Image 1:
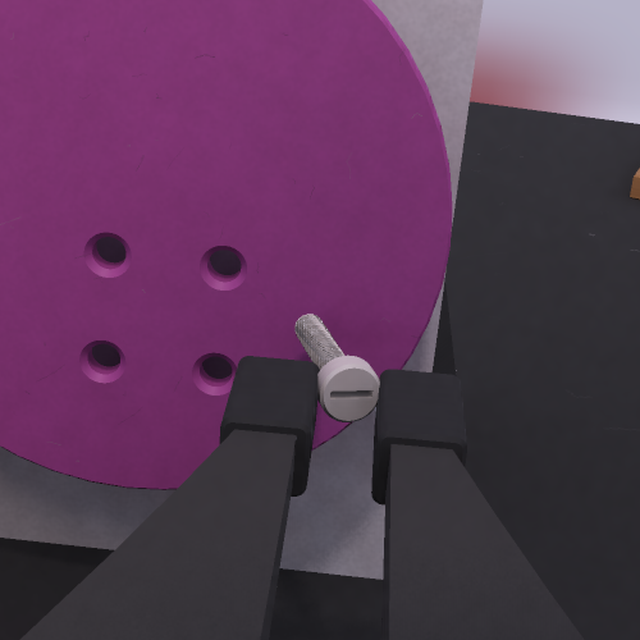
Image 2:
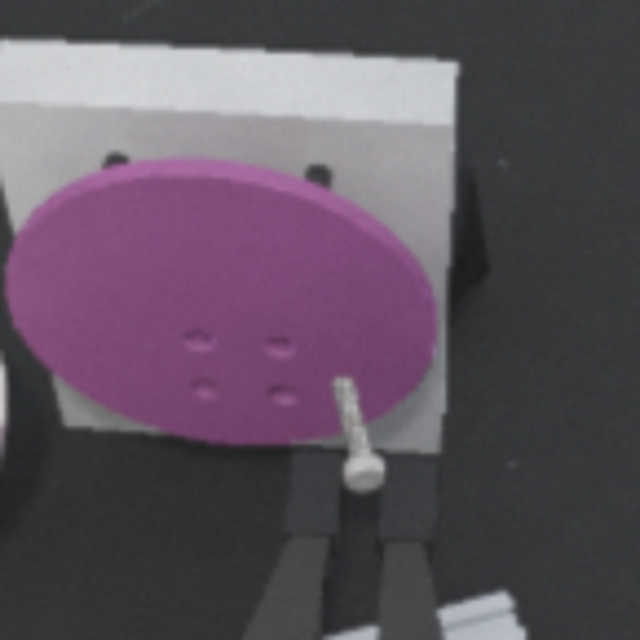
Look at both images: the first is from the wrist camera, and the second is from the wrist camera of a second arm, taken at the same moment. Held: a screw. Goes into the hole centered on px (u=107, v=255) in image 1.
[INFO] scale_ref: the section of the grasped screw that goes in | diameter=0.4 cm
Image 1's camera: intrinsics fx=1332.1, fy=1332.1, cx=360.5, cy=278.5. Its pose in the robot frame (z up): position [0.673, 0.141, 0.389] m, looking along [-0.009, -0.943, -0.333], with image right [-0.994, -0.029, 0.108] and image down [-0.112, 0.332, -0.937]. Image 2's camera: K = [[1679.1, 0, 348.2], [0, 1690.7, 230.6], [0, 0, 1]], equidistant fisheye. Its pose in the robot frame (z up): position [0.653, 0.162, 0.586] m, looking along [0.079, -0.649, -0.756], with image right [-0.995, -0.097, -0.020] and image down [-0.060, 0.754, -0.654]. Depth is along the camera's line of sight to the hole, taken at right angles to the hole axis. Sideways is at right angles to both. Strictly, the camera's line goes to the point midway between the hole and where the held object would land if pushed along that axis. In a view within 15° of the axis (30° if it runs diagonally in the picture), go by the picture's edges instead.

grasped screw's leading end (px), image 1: (308, 327)
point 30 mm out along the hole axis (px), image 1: (53, 338)
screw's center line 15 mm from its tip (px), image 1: (335, 369)
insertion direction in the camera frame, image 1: [0.03, -0.33, 0.94]
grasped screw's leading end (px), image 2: (342, 383)
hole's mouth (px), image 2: (199, 341)
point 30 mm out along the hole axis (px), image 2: (174, 472)
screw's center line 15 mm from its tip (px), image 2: (357, 445)
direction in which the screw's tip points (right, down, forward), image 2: [-0.19, -0.72, 0.67]
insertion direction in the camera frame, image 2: [0.10, -0.75, 0.65]
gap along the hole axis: 3 mm
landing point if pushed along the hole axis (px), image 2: (344, 369)
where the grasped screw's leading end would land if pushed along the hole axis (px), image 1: (310, 318)
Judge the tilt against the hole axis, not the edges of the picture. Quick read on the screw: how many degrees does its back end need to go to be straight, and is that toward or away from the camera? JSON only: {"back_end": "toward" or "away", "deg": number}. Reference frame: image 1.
{"back_end": "away", "deg": 7}
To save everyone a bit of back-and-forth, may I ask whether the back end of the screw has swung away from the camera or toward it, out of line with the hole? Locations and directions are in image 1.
Toward
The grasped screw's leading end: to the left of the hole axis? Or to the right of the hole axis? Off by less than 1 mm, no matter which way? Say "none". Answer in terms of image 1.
right
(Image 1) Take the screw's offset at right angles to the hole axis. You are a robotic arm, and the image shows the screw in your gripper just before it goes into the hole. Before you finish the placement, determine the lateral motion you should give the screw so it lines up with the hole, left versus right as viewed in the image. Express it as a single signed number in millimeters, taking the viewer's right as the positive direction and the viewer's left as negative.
-29 mm
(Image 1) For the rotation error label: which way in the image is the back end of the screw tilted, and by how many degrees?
Right, 15°
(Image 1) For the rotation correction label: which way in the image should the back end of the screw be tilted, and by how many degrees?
Left, 15°
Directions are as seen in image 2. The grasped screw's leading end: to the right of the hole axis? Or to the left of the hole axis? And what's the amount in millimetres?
29 mm right
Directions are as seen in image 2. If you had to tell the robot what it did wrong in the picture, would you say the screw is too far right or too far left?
I'd say it's too far right.
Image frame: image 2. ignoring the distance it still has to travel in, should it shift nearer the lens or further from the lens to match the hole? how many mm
nearer the lens, 2 mm
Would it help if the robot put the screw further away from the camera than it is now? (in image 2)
No
